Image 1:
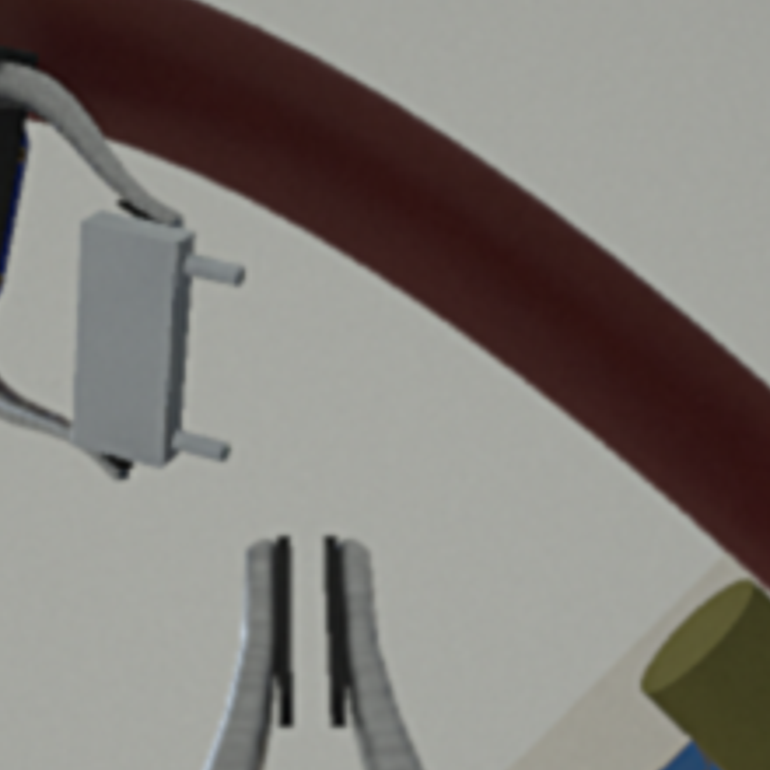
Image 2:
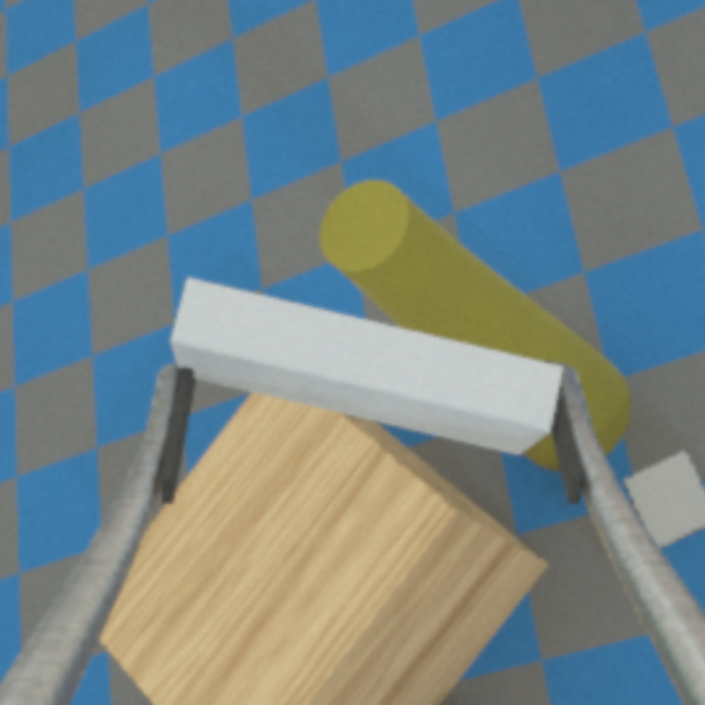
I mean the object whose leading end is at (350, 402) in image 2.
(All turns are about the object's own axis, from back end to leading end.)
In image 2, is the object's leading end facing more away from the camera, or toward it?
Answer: away
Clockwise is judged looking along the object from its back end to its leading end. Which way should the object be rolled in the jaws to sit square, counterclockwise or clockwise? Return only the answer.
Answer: counterclockwise
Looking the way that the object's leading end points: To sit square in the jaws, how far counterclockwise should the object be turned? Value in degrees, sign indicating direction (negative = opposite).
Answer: 13
